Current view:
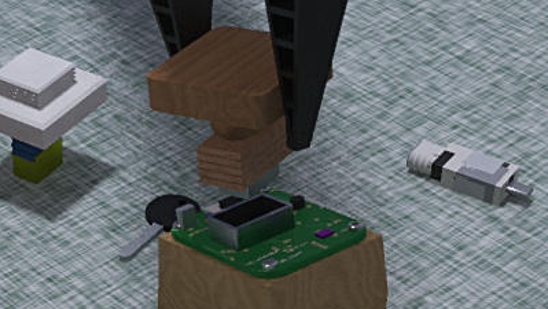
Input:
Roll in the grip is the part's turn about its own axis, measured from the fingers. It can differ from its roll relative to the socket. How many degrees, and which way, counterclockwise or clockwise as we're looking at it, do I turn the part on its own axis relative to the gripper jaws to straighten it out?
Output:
20.8 degrees clockwise
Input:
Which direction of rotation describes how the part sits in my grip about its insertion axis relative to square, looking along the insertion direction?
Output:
Counterclockwise
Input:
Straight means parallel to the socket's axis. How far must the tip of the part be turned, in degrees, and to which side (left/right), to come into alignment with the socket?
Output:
2.8 degrees, right
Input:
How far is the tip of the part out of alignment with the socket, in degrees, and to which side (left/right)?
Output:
2.8 degrees, left
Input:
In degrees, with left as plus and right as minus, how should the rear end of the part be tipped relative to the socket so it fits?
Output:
+2.8°
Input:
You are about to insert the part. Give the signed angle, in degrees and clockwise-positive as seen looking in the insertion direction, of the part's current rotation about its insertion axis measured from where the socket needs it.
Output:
-20.8°
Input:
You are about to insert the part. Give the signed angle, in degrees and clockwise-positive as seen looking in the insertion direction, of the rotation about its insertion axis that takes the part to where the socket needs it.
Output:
+20.8°
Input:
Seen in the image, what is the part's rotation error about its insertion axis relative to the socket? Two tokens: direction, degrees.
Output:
anticlockwise 20.8
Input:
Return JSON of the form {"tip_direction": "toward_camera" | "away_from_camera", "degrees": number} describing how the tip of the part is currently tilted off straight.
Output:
{"tip_direction": "away_from_camera", "degrees": 4.3}
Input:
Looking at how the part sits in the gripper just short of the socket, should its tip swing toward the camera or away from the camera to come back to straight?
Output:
Its tip should swing 4.3° toward the camera.
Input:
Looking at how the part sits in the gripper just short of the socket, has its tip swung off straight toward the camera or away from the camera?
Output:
Its tip has swung 4.3° away from the camera.
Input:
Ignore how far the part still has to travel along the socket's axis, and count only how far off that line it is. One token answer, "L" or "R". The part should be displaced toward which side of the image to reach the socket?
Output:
L
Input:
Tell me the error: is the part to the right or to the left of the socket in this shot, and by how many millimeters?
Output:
To the right, 1.6 millimeters
